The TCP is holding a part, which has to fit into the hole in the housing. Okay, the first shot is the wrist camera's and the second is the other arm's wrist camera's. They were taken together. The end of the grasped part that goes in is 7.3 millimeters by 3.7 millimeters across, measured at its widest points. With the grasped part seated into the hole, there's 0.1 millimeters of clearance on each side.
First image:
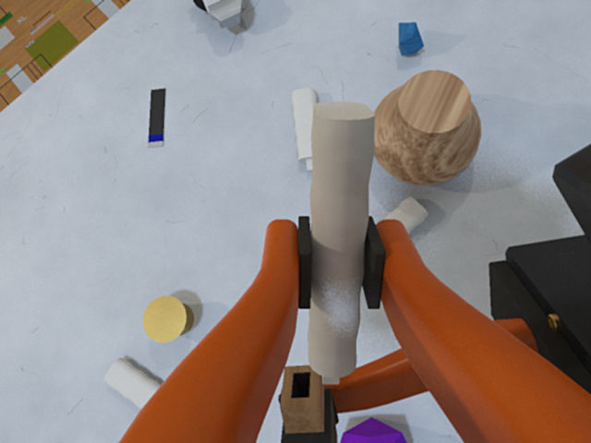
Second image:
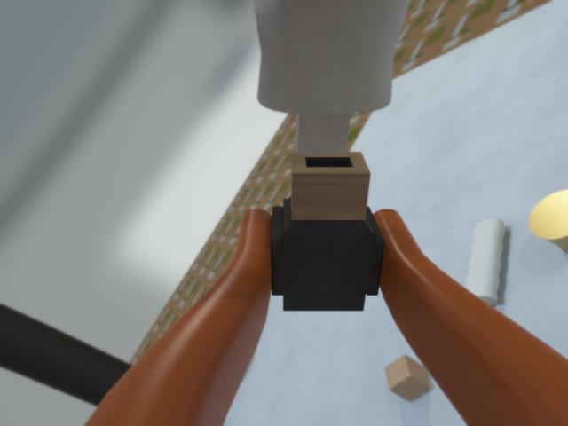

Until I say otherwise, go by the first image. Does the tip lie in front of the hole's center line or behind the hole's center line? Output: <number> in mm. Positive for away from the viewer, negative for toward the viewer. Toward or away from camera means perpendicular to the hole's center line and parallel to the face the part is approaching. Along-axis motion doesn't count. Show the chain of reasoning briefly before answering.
The first image: tip at (329, 373), hole at (301, 384)
The second image: tip at (320, 147), hole at (328, 162)
Let g be the gap along the axis, d the offset away from the first image's camera, and s the offset to the right in the first image
s ≈ 7.4 mm
In the first image it looks 1.2 mm out along the axis: 0.69 g + 0.72 d - 0.03 s = 1.2
In the second image it looks -1.4 mm across the axis (right is positive): 0.96 d + 0.27 s = -1.4
Solving: g = 5.8 mm, d = -3.5 mm
=> -3.5

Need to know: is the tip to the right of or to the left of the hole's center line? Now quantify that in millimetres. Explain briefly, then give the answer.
Tip at (329, 373), hole at (301, 384)
Gap along the axis ≈ 5.7 mm
Pushed straight in, it lands at (332, 390)
Its miss has a component of 30.0 px to the right
Scale that way ≈ 4.05 px/mm
Offset = 30.0 / 4.05 = 7.4 mm
=> Right, 7.4 mm

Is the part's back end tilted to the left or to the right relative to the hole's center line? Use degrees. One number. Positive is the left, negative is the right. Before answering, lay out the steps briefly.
Tip at (329, 373)
50 mm back along its center line: (339, 172)
If it were straight, that would be at (300, 174)
The difference has a component of 38.8 px to the right
At about 5.36 px/mm, that's 38.8 / 5.36 = 7.2 mm
Its back end leans asin(7.2 / 50) = 8° that way, so its tip points to the left
=> -8

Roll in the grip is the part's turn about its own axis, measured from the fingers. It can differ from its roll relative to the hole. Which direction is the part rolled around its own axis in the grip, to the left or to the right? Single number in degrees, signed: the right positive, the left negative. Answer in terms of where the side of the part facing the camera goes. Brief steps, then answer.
Across its tip, its midline runs from (322, 373) to (337, 373)
Square in the fingers, that would run from (322, 373) to (337, 373)
So it's rolled about 0°
=> 0

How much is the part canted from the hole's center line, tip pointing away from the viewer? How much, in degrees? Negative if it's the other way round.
1

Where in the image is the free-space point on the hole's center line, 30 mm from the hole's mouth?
(282, 285)

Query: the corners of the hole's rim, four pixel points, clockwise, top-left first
(294, 373), (309, 372), (308, 396), (292, 397)

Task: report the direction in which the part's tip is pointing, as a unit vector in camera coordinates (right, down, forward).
[0.00, 0.90, 0.43]

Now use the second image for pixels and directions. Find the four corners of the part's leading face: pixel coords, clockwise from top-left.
(295, 142), (341, 141), (346, 153), (297, 154)

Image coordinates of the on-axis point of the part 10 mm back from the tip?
(324, 83)

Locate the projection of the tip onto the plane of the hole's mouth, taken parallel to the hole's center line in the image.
(318, 181)

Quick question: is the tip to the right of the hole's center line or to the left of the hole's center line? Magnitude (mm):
Left, 1.5 mm

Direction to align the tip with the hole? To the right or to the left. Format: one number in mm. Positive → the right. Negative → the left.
1.5

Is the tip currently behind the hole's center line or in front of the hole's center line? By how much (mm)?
In front, 8.1 mm

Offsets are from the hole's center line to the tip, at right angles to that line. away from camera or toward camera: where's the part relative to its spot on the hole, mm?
toward camera, 8.1 mm
